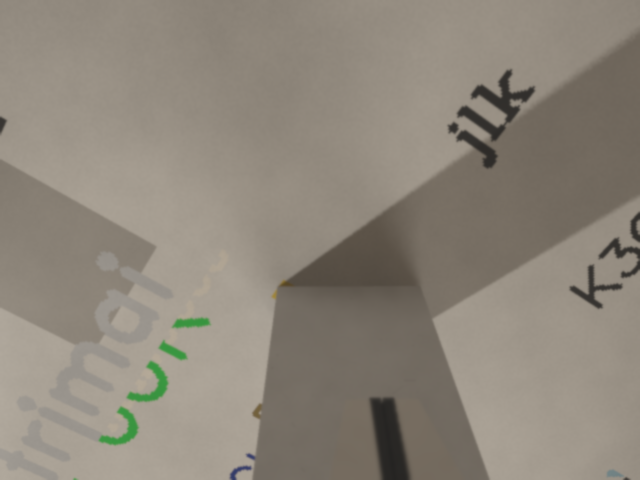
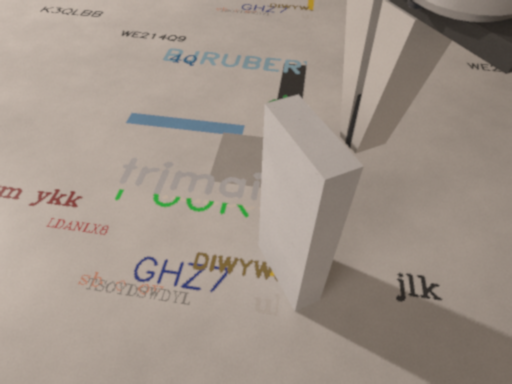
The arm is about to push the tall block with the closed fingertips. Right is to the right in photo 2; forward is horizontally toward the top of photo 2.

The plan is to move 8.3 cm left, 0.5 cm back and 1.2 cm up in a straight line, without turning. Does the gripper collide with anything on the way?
Yes
